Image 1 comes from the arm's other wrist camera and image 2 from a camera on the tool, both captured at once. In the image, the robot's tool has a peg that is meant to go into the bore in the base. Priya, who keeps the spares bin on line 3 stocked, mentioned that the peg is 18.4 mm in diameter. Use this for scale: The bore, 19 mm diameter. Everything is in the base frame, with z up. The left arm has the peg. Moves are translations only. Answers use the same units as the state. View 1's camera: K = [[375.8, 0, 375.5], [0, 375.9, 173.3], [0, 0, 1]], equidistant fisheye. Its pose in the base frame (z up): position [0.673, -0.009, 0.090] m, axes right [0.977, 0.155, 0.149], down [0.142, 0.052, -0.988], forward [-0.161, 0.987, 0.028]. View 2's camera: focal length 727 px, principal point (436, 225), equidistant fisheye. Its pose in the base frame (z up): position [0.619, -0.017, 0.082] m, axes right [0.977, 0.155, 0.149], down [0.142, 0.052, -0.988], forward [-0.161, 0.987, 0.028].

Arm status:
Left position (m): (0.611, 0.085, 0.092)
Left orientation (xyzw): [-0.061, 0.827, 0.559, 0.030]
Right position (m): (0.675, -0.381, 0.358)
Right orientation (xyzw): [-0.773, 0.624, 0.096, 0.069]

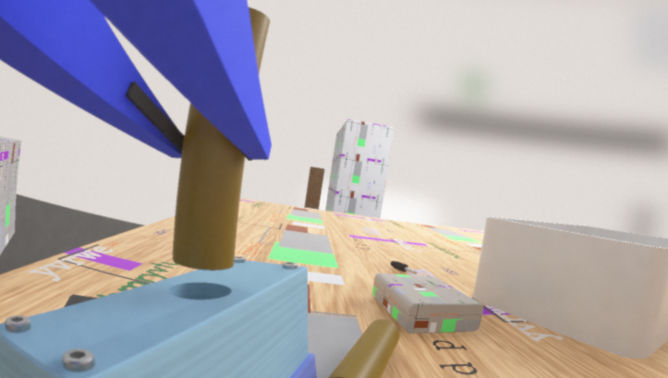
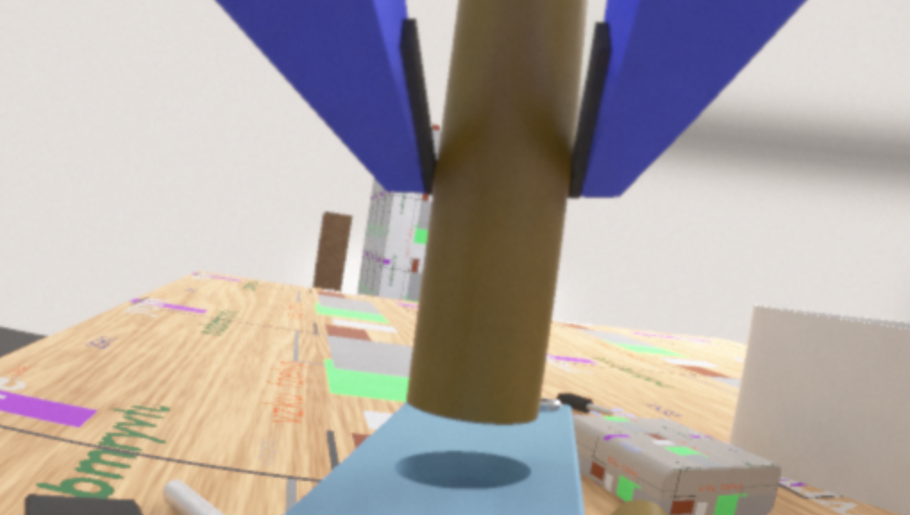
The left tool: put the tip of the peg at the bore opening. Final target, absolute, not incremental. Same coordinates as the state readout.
(0.611, 0.084, 0.083)
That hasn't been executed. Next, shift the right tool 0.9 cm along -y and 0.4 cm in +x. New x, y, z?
(0.679, -0.390, 0.358)
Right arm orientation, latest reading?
[-0.773, 0.624, 0.096, 0.069]
